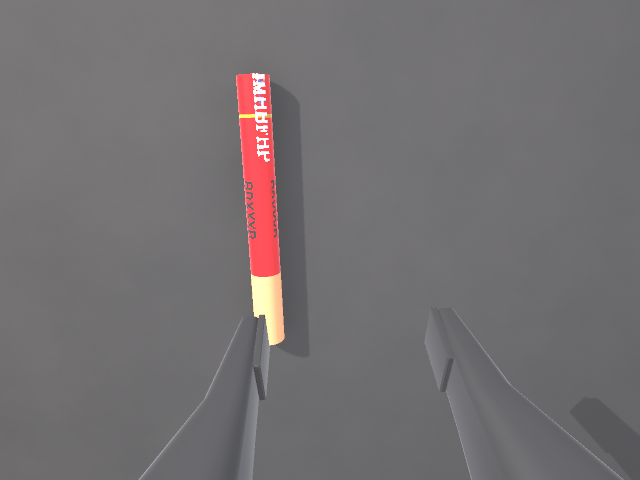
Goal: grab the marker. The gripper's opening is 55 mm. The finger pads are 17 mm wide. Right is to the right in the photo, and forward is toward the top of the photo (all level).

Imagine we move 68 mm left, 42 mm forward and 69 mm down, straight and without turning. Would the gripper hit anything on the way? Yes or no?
No

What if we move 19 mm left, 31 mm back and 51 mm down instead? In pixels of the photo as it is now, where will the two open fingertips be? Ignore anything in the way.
[239, 340] and [354, 335]

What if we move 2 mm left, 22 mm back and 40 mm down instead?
[273, 332] and [395, 327]

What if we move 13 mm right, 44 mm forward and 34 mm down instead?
[304, 190] and [443, 184]

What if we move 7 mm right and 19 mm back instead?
[288, 378] and [442, 371]
